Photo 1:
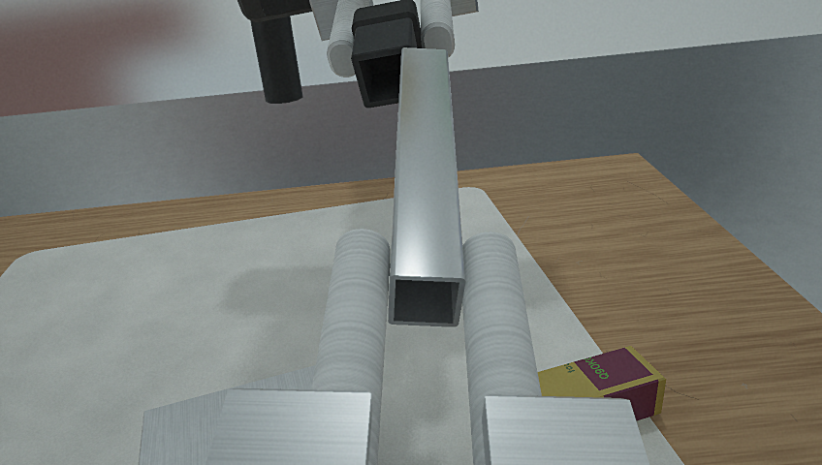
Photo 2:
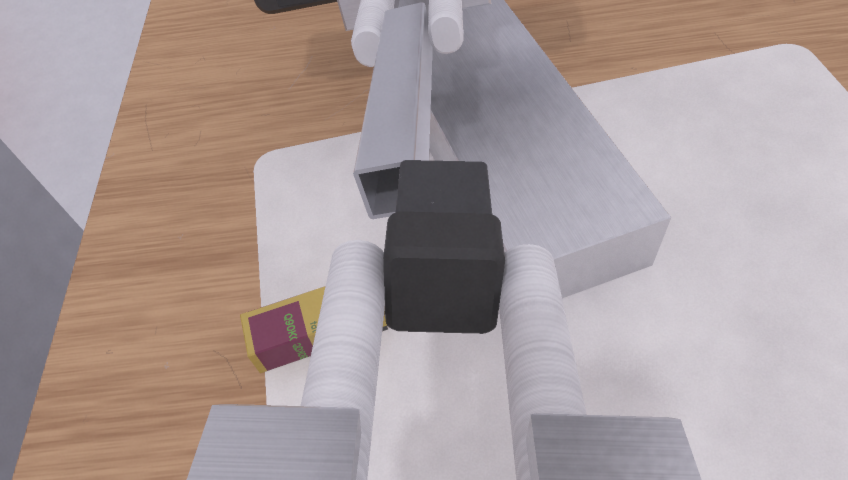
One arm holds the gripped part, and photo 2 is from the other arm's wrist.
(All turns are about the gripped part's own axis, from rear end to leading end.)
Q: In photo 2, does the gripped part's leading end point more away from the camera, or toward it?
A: toward
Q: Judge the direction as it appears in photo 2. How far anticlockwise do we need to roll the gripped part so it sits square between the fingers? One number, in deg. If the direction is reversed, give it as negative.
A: -2
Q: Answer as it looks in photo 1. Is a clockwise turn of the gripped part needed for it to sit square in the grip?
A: no
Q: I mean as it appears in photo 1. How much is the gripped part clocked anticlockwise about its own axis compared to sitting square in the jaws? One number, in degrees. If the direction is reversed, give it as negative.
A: -2
